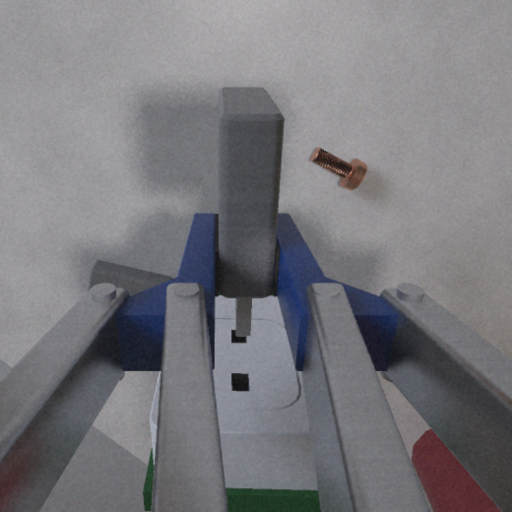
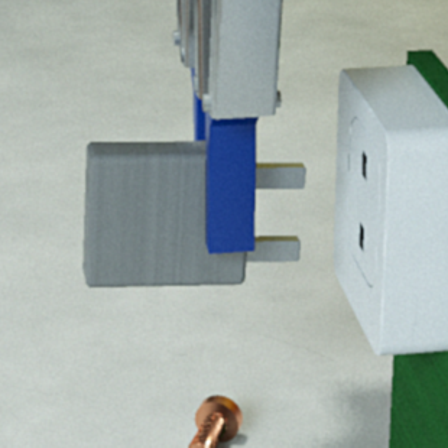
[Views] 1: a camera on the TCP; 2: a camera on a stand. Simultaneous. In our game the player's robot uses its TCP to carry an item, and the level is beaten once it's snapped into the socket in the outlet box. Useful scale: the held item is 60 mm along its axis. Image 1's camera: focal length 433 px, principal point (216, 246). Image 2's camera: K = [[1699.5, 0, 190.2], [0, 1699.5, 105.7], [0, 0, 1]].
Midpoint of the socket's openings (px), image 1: (239, 357)
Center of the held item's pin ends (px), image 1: (240, 306)
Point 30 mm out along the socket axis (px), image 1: (241, 273)
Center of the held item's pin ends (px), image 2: (301, 212)
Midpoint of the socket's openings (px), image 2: (362, 201)
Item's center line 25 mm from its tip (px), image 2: (213, 213)
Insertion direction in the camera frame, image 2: [0.99, -0.06, 0.13]
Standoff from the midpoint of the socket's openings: 17.4 mm
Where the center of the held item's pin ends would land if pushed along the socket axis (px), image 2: (362, 208)
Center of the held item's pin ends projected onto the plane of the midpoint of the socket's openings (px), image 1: (239, 353)
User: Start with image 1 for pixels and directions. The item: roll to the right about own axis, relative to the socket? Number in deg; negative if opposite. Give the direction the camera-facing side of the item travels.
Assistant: 2
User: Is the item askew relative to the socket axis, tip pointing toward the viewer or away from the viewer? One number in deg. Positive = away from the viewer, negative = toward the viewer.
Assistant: 3
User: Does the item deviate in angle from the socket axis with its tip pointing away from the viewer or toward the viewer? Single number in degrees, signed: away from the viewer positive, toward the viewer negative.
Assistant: 3
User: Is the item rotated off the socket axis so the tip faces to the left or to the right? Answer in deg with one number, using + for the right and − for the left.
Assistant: 0
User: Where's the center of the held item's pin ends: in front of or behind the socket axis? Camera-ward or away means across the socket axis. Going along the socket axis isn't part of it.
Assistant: Behind
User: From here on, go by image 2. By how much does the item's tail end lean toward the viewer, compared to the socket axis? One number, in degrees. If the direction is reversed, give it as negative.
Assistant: 1
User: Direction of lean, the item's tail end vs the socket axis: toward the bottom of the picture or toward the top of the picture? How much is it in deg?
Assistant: Up, 3°
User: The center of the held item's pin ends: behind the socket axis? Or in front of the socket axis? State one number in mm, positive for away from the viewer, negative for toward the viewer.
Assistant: 0.9
